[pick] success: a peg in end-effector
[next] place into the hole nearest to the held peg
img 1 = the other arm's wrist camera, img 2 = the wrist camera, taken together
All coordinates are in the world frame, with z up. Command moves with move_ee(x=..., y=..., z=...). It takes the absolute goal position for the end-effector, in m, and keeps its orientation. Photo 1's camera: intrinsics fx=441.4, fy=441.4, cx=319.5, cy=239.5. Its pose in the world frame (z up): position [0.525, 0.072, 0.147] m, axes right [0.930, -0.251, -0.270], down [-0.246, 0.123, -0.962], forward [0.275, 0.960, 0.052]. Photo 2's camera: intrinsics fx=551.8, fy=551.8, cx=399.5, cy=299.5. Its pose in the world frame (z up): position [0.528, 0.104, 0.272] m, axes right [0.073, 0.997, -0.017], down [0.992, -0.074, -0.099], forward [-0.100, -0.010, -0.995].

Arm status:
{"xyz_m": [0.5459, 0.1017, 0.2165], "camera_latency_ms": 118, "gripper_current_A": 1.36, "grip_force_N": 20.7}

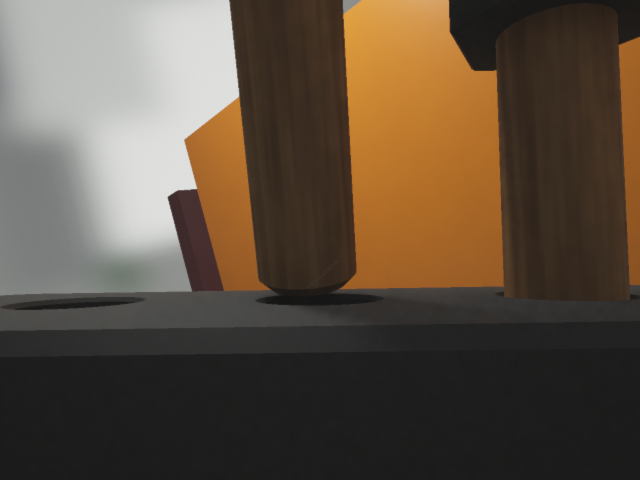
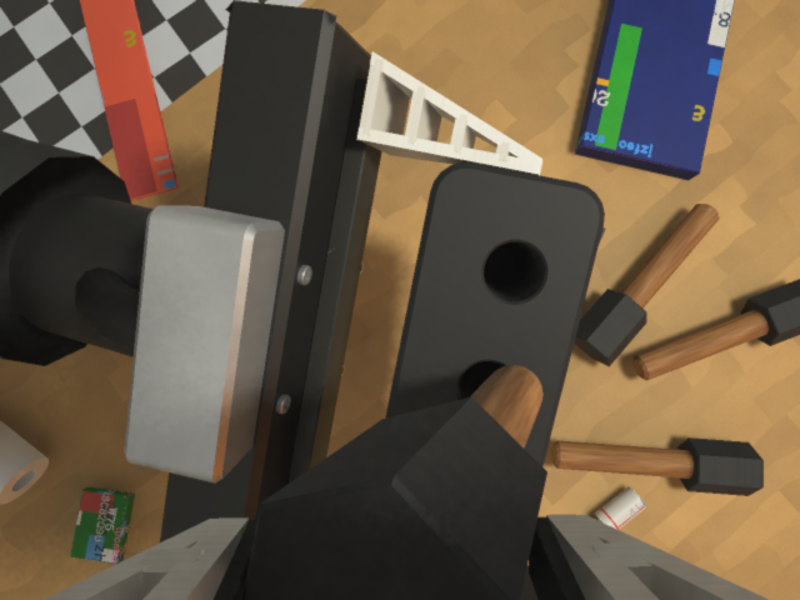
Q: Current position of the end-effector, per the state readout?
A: [0.5459, 0.1017, 0.2165]

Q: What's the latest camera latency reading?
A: 118 ms

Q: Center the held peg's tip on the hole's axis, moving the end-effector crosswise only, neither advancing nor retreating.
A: move_ee(x=0.5457, y=0.0957, z=0.2161)
